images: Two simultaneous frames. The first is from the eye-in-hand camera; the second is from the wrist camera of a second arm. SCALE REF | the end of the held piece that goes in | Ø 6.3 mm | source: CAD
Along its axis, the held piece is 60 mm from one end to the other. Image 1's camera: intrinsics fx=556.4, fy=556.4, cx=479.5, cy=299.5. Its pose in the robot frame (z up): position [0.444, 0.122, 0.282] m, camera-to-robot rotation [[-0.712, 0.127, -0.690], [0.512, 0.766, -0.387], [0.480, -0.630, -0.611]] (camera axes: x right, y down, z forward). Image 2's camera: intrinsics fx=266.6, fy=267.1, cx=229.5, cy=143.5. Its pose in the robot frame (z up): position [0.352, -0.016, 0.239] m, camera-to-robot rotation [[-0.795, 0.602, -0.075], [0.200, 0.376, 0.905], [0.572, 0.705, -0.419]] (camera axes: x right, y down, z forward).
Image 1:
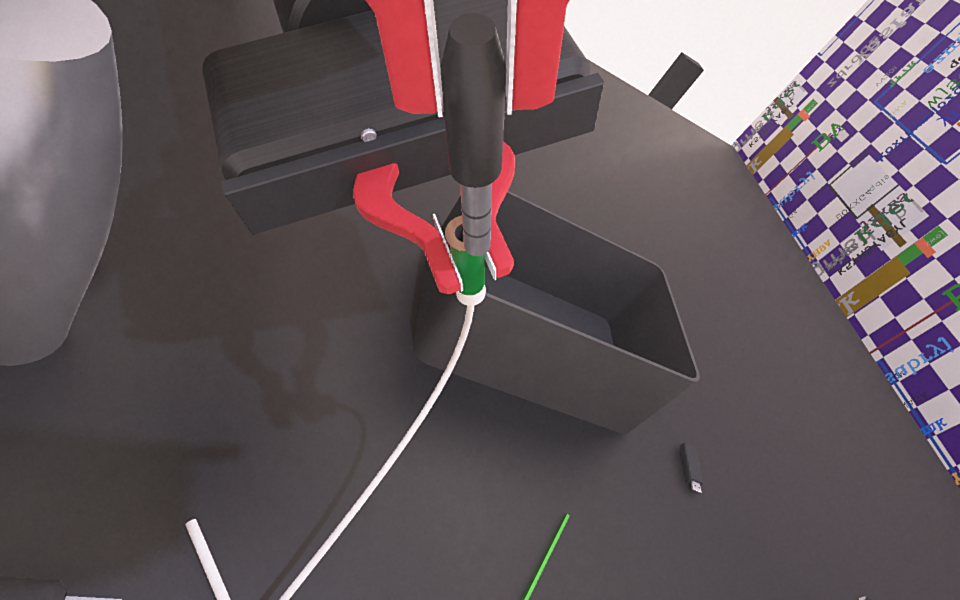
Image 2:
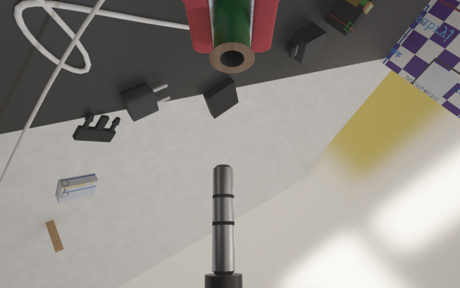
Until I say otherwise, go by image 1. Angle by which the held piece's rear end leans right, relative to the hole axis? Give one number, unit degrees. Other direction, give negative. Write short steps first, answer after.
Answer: Tip at (477, 246)
50 mm back along its center line: (473, 84)
If it were straight, that would be at (469, 80)
The difference has a component of 3.8 px right
At about 6.33 px/mm, that's 3.8 / 6.33 = 0.6 mm
Its rear end leans asin(0.6 / 50) = 1° that way, so its tip points left
Answer: 1
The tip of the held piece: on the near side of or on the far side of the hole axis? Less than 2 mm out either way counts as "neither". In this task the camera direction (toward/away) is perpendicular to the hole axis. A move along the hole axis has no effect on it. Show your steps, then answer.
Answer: Image 1: tip at (477, 246), hole at (466, 232)
Image 2: tip at (223, 166), hole at (232, 59)
Let g be the gap along the axis, d the offset away from image 1's camera, and s the offset to the right in image 1
s ≈ 2.7 mm
In image 1 it looks -3.5 mm out along the axis: 0.55 g + 0.84 d - 0.01 s = -3.5
In image 2 it looks 31.5 mm out along the axis: 0.76 g - 0.62 d + 0.19 s = 31.5
Solving: g = 24.4 mm, d = -20.1 mm
Answer: near side
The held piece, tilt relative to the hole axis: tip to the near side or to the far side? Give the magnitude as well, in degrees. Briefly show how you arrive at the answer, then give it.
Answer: If it were straight, the held piece would be seen about 32° from end-on
It's seen about 31° from end-on
Its rear end leans 32 - 31 = 1° to the near side, so its tip points to the far side
Answer: 1 degree to the far side
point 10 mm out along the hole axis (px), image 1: (464, 213)
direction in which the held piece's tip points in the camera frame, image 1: [0.01, 0.42, 0.91]
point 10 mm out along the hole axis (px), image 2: (232, 89)
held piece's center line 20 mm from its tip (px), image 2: (223, 234)
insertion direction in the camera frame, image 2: [-0.01, -0.92, 0.39]
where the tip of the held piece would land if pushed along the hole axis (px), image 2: (223, 98)
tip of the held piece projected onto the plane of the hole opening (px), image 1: (479, 292)
